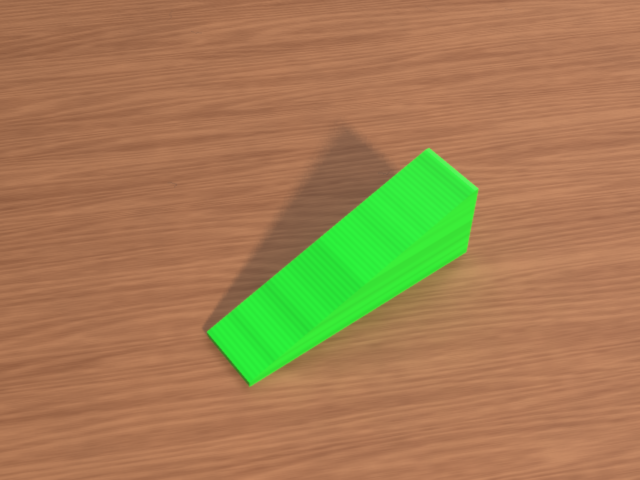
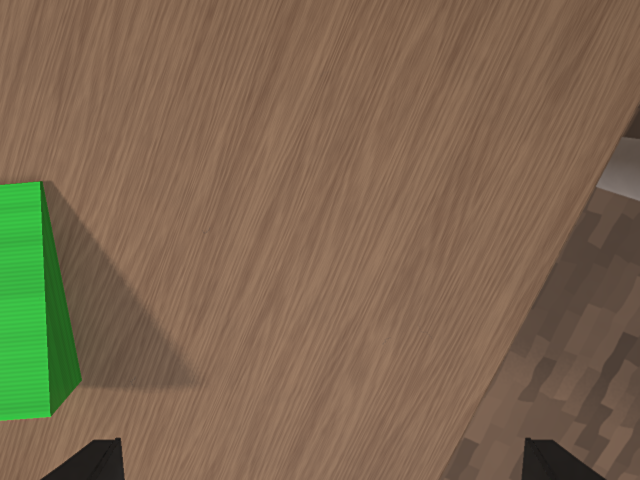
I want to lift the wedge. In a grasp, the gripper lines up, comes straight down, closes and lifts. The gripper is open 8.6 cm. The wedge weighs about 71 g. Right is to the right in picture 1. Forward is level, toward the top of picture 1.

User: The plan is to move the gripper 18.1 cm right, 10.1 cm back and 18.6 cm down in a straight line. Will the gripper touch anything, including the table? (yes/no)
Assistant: no
